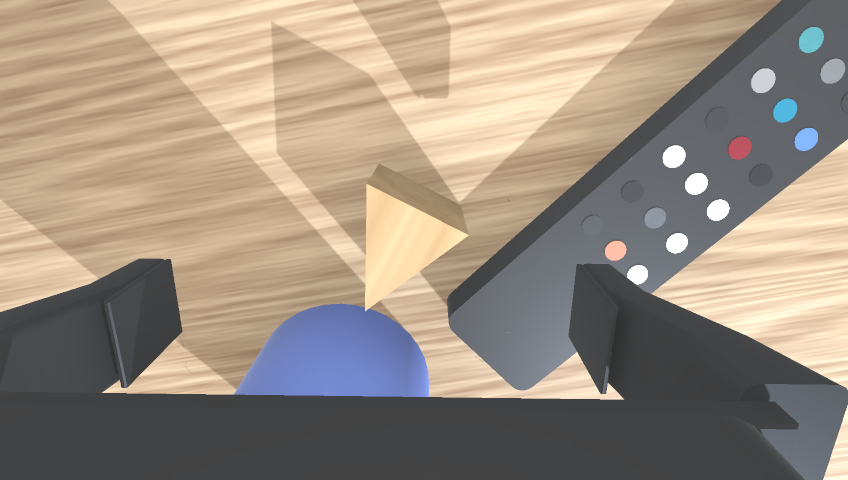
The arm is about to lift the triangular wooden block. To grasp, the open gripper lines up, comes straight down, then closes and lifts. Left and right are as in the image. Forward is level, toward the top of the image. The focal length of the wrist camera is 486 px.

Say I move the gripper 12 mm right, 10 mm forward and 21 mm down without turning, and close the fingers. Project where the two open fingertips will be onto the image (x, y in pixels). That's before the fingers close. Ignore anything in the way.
(245, 238) and (595, 242)

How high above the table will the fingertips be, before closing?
29 mm

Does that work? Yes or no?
Yes

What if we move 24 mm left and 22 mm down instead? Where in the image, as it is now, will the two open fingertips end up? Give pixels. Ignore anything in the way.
(135, 266) and (474, 270)

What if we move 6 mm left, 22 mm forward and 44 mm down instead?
(214, 182) and (524, 186)

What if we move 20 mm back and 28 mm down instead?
(226, 316) and (543, 320)

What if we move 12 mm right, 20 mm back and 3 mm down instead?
(234, 356) and (603, 360)
